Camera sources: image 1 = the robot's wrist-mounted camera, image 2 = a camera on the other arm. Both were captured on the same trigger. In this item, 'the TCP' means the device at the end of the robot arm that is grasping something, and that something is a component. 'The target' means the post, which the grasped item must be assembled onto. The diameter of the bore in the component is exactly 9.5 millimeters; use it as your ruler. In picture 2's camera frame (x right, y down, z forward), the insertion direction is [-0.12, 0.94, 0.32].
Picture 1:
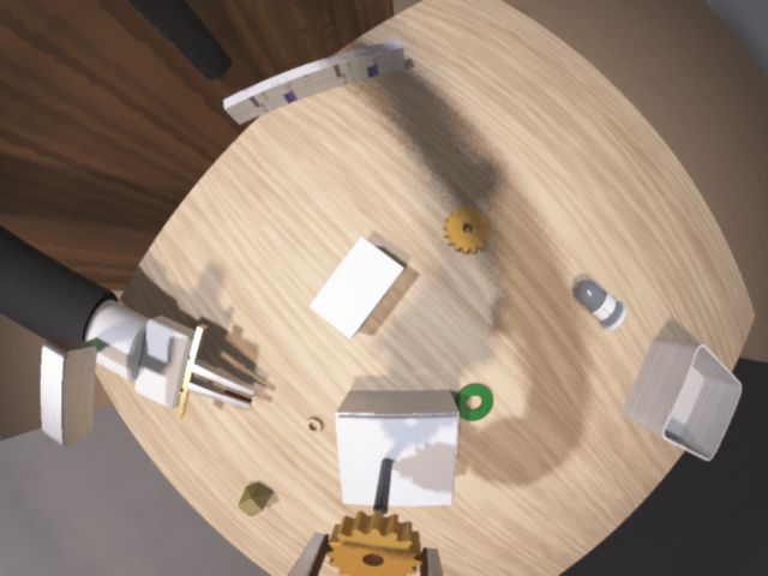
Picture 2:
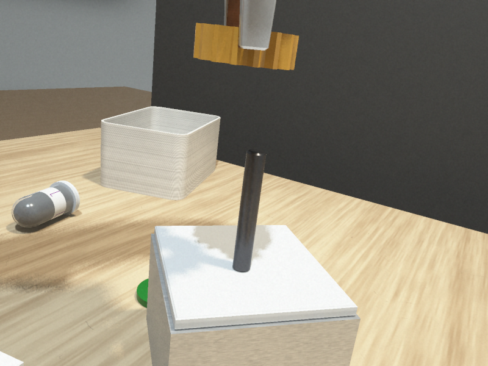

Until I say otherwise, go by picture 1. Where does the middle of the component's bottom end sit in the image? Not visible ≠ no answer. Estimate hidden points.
(375, 541)
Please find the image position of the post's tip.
(380, 510)
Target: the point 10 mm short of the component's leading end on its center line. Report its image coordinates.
(373, 555)
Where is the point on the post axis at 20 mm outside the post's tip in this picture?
(377, 532)
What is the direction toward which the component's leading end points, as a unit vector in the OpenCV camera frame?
[0.08, 0.02, 1.00]
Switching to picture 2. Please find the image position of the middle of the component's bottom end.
(243, 63)
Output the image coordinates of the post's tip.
(256, 151)
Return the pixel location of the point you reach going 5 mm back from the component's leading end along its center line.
(245, 50)
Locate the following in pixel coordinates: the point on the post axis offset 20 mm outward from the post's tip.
(262, 107)
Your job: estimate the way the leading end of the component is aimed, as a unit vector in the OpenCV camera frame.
[-0.12, 0.94, 0.32]
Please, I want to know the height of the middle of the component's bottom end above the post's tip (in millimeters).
38 mm
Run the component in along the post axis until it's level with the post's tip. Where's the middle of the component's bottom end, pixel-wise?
(234, 149)
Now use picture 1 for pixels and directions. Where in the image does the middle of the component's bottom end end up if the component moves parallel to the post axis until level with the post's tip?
(382, 497)
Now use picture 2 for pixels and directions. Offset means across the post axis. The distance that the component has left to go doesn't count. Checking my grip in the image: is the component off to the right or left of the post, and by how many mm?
Left, 10 mm
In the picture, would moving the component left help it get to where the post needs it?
No
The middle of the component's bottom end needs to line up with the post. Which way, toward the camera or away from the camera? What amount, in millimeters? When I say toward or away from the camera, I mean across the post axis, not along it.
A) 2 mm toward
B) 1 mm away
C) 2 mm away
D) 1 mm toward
C
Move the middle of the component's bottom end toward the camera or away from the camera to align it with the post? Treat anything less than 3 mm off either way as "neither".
neither
